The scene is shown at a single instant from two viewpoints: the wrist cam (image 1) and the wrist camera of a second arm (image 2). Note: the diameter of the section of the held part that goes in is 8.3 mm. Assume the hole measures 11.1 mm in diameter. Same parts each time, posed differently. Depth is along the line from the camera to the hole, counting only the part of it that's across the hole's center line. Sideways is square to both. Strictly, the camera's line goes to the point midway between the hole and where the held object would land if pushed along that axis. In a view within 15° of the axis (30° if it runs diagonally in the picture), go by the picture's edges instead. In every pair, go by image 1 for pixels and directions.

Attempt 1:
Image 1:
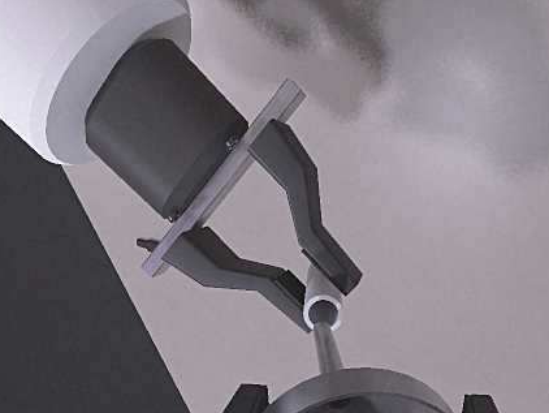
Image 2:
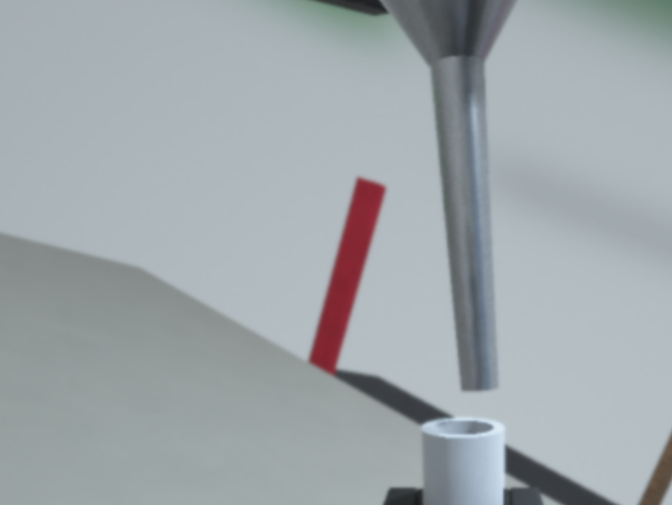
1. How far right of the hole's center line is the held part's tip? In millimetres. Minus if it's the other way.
0
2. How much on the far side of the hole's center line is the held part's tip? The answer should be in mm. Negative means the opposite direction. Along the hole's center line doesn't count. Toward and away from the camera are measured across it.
4
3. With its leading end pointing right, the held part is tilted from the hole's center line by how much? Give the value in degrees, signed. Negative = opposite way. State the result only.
-6

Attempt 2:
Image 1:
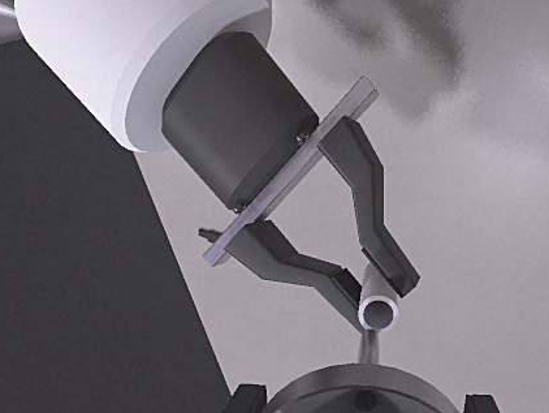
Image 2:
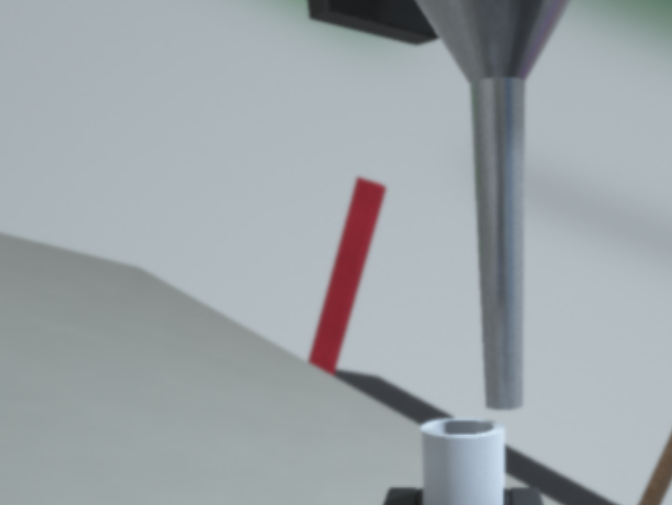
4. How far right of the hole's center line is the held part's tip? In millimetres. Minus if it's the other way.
-3
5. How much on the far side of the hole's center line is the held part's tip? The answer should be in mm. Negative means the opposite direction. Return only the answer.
8
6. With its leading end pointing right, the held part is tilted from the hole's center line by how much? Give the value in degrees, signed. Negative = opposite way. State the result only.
0

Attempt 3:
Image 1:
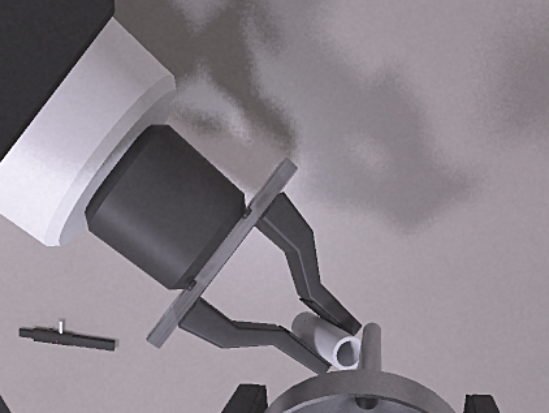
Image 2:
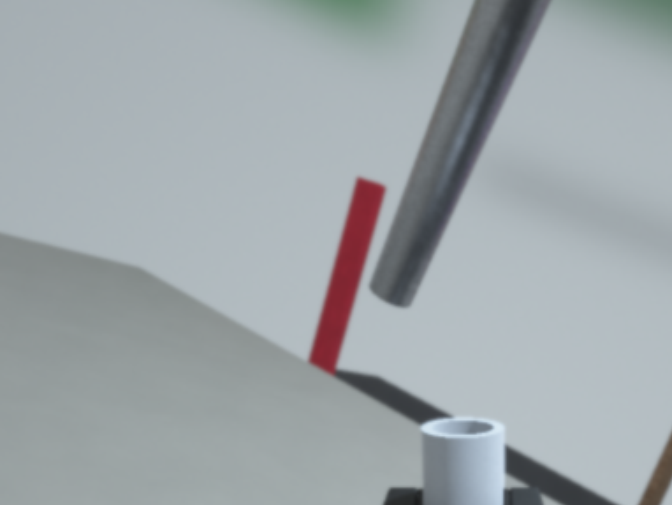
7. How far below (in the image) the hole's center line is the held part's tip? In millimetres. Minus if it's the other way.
-12
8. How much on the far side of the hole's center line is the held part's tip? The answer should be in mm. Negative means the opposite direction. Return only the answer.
-10
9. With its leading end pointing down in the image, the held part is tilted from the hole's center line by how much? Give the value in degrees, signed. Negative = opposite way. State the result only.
-23

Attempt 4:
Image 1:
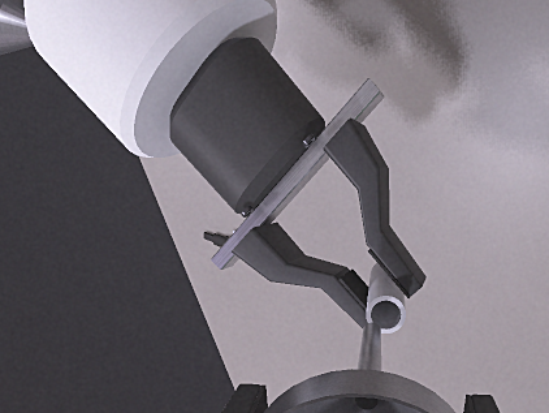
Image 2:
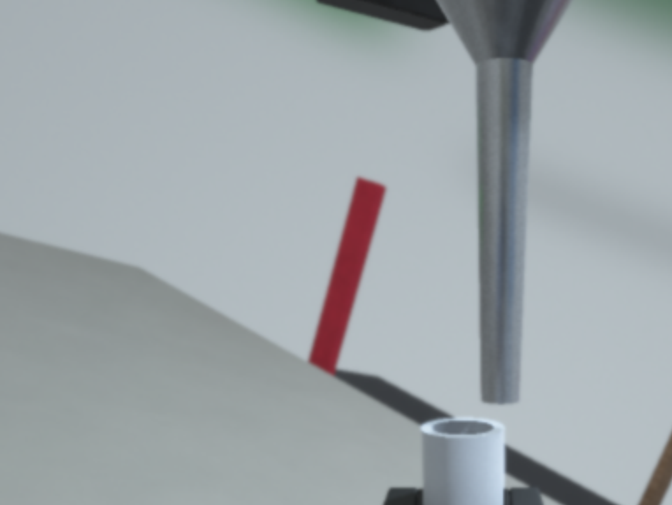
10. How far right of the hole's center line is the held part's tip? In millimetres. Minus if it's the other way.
-5
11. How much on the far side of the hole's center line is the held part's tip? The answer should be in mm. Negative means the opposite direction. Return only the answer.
5
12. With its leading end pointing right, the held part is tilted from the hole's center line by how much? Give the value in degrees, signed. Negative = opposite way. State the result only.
0

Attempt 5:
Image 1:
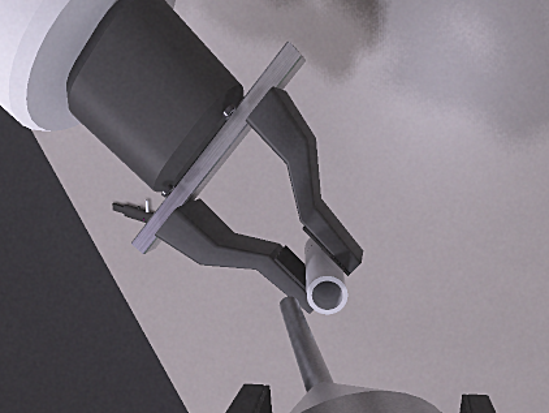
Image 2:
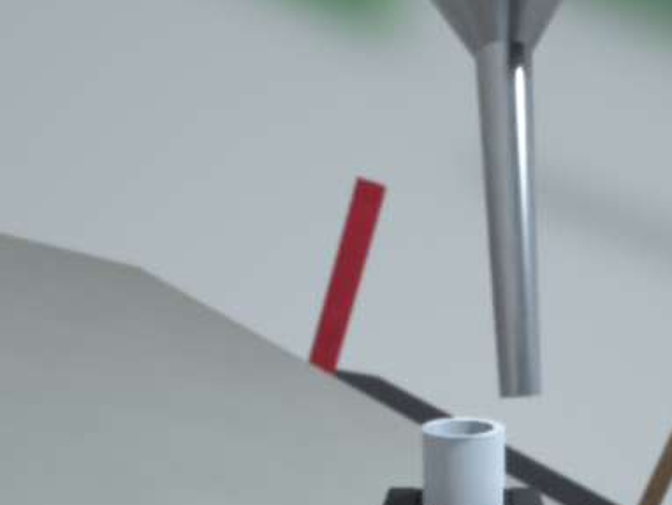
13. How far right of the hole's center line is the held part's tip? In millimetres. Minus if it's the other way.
-13
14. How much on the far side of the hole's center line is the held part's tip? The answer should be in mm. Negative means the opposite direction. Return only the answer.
0
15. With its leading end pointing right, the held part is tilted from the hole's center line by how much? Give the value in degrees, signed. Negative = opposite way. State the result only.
-11
